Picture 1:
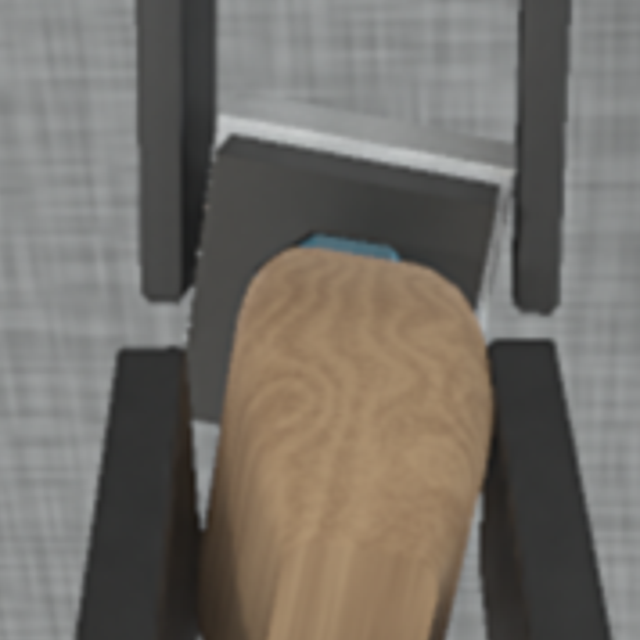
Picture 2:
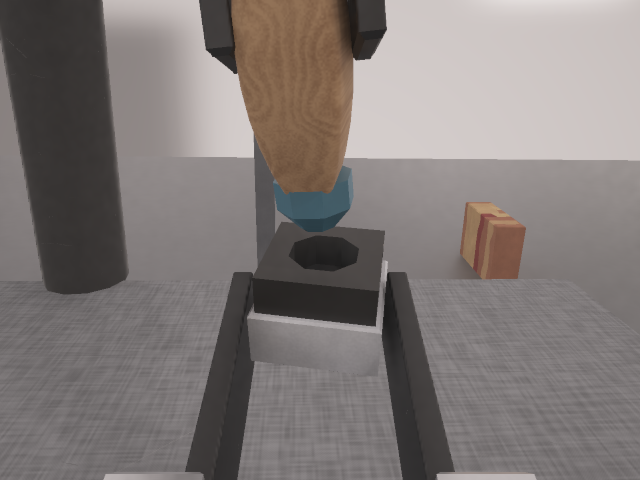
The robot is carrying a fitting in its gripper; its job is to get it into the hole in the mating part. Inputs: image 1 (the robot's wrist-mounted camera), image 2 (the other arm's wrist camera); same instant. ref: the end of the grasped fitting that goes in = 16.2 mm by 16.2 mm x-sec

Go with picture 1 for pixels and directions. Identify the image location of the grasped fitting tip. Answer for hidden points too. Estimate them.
(337,305)
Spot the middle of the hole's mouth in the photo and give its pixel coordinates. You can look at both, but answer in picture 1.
(331,314)
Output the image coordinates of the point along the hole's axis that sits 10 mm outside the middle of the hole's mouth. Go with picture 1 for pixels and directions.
(320,347)
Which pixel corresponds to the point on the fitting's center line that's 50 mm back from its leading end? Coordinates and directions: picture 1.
(342,550)
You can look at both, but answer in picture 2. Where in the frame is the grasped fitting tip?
(318,224)
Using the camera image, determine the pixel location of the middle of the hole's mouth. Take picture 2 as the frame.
(324,252)
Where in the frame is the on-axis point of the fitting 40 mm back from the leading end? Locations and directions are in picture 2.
(296,35)
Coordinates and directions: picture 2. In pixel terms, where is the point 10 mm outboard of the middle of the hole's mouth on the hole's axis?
(325,215)
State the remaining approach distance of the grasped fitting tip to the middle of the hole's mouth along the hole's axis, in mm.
9.9 mm
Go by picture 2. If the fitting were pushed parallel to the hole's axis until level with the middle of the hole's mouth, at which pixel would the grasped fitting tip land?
(317,261)
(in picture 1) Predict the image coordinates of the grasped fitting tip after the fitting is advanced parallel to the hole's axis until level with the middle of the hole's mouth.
(347,275)
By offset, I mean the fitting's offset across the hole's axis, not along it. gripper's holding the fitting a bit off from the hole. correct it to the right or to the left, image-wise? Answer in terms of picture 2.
to the right
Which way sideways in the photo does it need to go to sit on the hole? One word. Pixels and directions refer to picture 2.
right
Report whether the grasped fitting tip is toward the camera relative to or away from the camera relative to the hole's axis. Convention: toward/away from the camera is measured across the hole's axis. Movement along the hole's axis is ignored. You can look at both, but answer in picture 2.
toward
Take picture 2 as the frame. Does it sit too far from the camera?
No.
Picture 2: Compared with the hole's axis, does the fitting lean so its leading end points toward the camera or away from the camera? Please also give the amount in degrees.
toward, 1°
